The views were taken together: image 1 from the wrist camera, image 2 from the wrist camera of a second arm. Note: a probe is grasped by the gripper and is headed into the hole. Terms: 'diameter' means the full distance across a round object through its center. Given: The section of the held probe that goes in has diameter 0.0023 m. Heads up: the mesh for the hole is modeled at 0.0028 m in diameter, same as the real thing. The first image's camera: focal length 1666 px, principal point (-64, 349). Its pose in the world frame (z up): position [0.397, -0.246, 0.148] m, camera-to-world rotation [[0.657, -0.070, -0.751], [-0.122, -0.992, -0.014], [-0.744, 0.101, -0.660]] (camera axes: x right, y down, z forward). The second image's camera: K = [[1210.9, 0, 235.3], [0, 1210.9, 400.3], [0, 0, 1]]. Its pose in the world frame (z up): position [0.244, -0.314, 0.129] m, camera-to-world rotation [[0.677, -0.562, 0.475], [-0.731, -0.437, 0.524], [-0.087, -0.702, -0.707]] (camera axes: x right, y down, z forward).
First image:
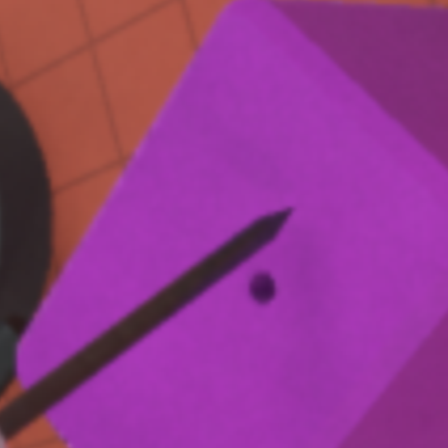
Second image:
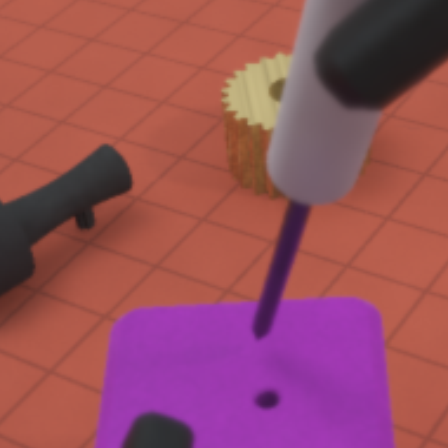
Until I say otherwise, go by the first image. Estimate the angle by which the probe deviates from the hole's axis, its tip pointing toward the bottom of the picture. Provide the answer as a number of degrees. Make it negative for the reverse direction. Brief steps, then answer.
Tip at (291, 209)
30 mm back along its center line: (34, 402)
If it were straight, that would be at (30, 228)
The difference has a component of 174.7 px toward the bottom of the picture
At about 14.06 px/mm, that's 174.7 / 14.06 = 12.4 mm
Its tail end leans asin(12.4 / 30) = 24° that way, so its tip points toward the top of the picture
Answer: -24
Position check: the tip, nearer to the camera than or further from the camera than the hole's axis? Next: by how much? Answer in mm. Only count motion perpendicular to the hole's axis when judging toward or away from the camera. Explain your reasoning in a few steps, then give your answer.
The first image: tip at (291, 209), hole at (260, 288)
The second image: tip at (257, 339), hole at (267, 398)
Let g be the gap along the axis, d the offset away from the first image's camera, and s the offset downward in the first image
s ≈ -6.2 mm
In the first image it looks -3.3 mm out along the axis: 0.61 g + 0.79 d + 0.03 s = -3.3
In the second image it looks 6.8 mm out along the axis: 0.71 g - 0.48 d - 0.52 s = 6.8
Solving: g = 1.6 mm, d = -5.1 mm
Answer: 5.1 mm nearer
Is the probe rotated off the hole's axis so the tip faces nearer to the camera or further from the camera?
nearer
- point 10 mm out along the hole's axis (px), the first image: (183, 297)
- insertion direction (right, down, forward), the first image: [0.74, -0.10, 0.66]
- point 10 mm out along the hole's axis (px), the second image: (260, 330)
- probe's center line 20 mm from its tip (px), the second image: (283, 257)
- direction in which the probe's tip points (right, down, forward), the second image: [-0.11, 0.36, 0.93]
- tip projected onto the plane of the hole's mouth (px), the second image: (258, 349)
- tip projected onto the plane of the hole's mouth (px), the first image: (302, 208)
